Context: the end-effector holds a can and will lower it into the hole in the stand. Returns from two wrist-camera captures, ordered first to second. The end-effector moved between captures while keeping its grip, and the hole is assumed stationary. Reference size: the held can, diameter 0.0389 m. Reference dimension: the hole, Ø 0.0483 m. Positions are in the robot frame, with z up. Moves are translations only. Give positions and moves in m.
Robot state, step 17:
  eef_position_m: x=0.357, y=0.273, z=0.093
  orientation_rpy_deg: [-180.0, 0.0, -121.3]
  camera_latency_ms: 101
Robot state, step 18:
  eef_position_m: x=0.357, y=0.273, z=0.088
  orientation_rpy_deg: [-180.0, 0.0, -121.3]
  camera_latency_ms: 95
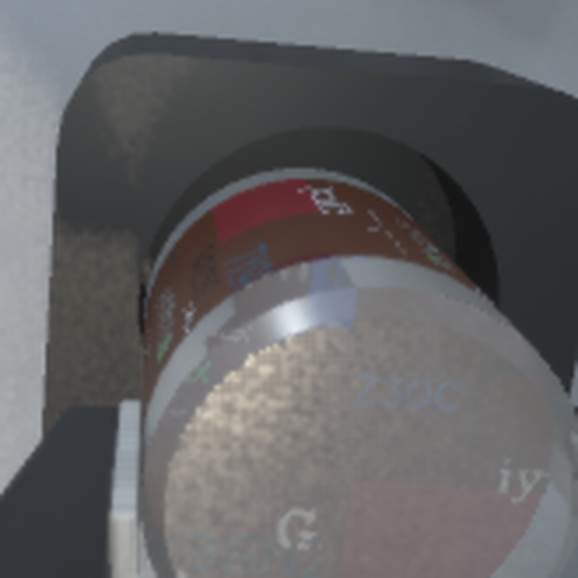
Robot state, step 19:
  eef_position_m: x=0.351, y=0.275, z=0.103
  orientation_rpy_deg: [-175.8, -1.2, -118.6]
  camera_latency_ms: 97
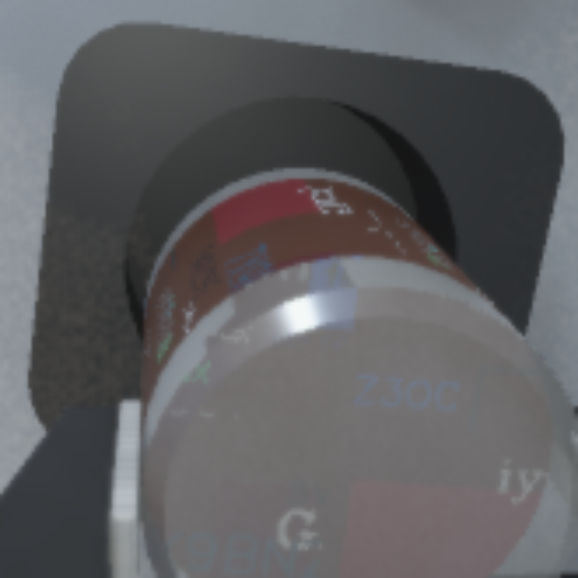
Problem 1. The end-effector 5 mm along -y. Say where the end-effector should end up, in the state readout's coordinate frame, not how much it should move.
x=0.351, y=0.270, z=0.103
